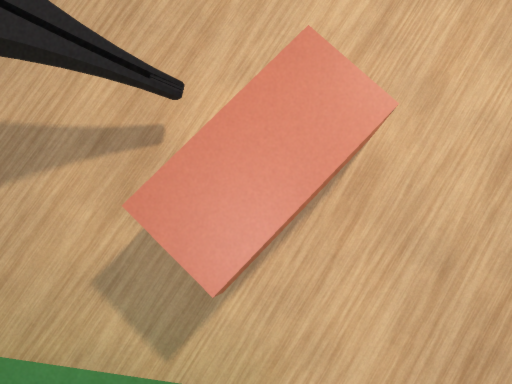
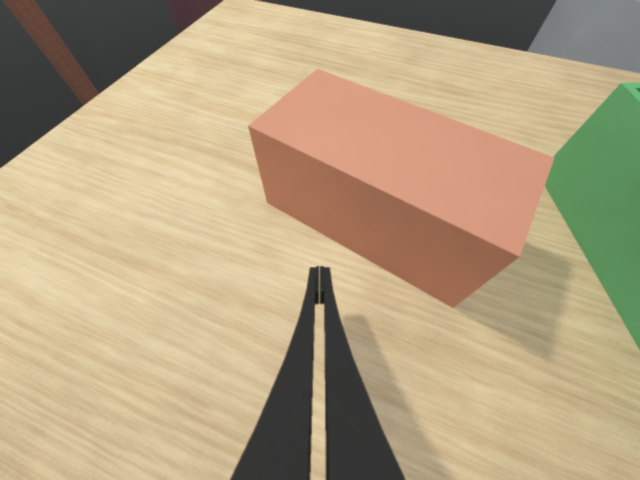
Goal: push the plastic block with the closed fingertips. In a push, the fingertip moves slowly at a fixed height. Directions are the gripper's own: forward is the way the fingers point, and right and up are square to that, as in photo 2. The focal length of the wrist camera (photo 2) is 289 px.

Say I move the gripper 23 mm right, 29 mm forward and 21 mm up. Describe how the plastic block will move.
It slides along with almost no turn.
